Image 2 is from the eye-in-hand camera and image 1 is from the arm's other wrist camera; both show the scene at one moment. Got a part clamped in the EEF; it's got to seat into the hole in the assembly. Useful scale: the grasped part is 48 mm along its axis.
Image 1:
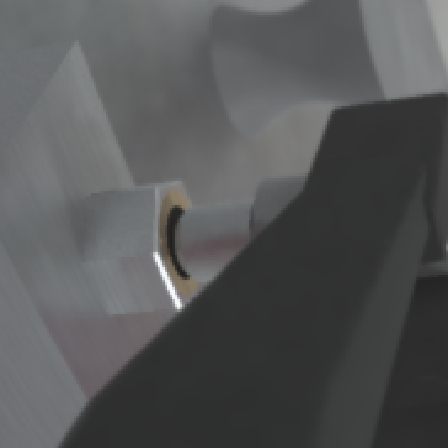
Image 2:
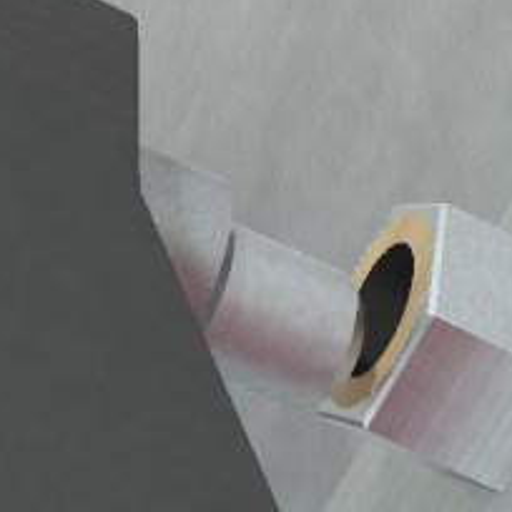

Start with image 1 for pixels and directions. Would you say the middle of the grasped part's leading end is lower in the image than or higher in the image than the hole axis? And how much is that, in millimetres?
lower, 0.5 mm
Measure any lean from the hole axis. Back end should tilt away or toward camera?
away
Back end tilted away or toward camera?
toward
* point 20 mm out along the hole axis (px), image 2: (157, 203)
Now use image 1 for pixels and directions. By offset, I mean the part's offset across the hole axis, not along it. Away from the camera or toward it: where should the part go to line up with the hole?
Away from it
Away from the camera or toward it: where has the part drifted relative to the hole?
Toward it
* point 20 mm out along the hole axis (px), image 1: (305, 226)
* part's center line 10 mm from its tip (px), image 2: (227, 300)
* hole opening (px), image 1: (181, 242)
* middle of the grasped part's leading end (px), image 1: (185, 245)
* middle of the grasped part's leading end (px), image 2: (339, 350)
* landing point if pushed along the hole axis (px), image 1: (169, 247)
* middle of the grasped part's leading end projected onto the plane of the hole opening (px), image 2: (369, 364)
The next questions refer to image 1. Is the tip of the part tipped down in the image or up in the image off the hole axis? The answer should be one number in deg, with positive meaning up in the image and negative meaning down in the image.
1
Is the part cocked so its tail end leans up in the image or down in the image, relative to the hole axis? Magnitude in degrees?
down, 1°
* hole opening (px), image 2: (377, 309)
